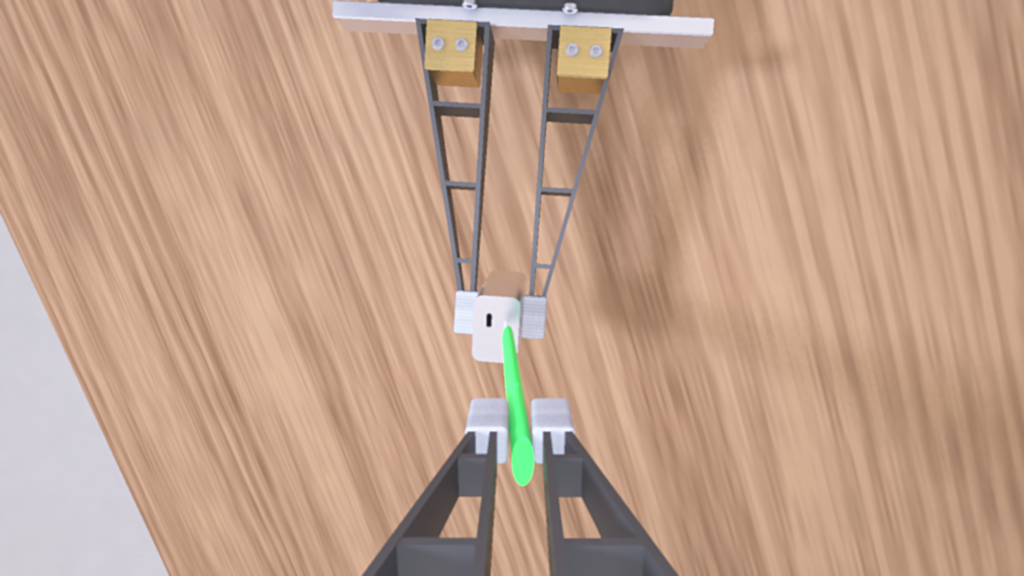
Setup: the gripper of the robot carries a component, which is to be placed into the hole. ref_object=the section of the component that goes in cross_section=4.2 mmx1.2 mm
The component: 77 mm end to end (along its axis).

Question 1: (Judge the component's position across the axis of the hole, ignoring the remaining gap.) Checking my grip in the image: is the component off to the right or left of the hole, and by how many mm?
Right, 5.9 mm

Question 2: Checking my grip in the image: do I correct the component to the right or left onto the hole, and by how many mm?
Left, 5.9 mm

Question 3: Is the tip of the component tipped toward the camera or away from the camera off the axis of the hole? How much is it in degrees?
0.9 degrees toward

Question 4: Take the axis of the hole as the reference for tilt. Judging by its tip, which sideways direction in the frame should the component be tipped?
Right

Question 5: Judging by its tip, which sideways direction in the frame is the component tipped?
Left
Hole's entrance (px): (489,320)
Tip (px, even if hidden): (506,325)
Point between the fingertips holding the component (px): (520,414)
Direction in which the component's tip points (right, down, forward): [-0.06, -0.32, 0.95]
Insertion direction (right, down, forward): [0.07, -0.26, 0.96]
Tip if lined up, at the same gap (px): (487,324)
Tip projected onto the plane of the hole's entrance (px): (507,320)
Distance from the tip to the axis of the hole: 6.2 mm
